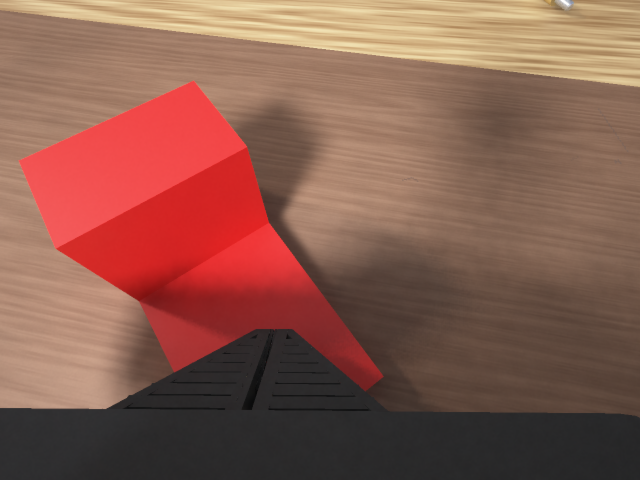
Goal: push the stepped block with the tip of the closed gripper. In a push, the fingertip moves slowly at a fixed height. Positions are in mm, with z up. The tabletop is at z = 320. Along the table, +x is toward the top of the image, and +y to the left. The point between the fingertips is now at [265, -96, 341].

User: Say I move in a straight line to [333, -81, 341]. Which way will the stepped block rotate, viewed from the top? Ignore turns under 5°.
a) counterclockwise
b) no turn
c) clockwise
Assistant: a

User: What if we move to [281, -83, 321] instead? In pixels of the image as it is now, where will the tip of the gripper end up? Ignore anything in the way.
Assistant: [251, 304]

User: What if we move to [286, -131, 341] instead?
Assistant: [377, 275]
